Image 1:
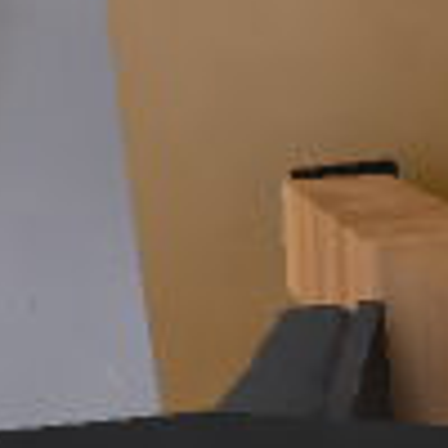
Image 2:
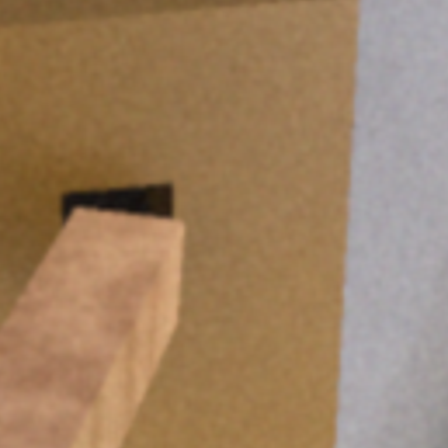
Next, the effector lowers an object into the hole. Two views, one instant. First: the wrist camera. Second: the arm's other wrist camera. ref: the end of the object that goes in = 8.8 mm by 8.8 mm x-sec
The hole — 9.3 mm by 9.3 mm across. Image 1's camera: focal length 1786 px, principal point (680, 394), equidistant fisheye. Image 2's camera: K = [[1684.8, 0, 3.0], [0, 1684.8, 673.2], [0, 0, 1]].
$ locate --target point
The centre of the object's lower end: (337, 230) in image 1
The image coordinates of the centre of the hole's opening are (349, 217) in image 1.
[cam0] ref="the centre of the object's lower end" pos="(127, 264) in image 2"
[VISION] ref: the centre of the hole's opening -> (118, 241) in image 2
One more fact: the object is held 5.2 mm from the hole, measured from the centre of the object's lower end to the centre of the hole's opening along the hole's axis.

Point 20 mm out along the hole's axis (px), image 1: (305, 260)
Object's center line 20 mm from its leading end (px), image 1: (382, 264)
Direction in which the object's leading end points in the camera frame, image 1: [-0.35, -0.21, 0.91]
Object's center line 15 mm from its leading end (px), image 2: (82, 350)
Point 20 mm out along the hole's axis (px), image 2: (147, 350)
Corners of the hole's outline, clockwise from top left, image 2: (60, 192), (173, 182), (174, 288), (66, 297)
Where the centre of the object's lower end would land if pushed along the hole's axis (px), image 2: (121, 239)
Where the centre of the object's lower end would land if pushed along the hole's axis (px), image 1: (347, 220)
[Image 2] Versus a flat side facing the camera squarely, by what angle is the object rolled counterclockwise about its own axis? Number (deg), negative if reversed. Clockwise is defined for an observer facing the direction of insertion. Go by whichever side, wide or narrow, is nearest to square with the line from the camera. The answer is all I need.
23
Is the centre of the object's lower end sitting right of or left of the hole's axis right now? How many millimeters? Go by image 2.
Right, 0.2 mm
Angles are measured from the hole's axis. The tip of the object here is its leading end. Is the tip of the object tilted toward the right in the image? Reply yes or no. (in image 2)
yes
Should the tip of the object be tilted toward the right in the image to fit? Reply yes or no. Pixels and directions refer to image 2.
no
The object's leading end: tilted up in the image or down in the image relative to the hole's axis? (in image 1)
Down
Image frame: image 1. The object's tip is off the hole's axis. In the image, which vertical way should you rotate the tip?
Up
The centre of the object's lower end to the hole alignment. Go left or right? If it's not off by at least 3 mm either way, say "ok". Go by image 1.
ok
